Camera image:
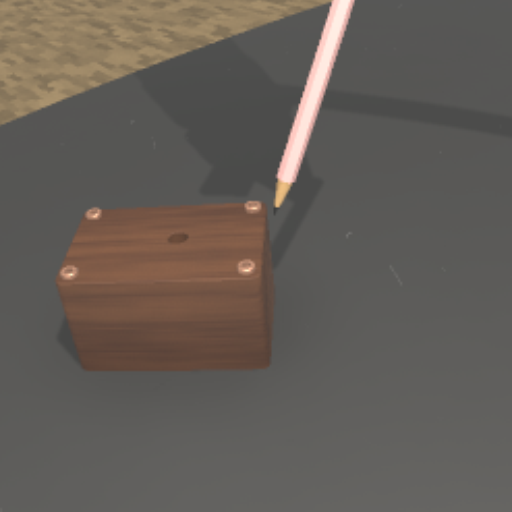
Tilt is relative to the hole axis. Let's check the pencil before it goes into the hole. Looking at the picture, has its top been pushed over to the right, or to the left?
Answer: Right
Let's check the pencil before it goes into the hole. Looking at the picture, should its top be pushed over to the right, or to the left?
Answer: Left
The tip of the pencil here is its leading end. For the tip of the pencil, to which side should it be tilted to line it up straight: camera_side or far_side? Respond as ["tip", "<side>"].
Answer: ["tip", "far_side"]
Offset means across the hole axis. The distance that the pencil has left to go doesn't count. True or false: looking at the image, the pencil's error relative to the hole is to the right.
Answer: True
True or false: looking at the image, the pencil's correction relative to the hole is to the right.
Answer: False
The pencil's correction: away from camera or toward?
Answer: Toward the camera.
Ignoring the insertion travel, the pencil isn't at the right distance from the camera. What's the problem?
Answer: It's too far from the camera.
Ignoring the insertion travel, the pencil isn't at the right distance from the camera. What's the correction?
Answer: Bring it closer to the camera.
